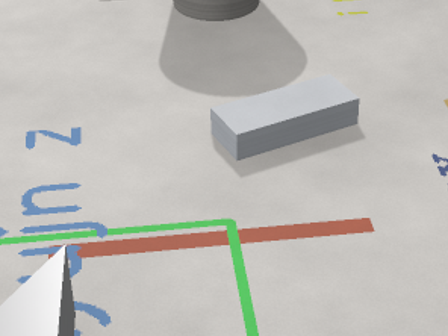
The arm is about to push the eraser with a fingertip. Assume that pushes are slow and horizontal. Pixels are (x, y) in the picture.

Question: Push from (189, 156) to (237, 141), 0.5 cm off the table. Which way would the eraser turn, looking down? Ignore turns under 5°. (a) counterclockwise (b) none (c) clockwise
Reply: b
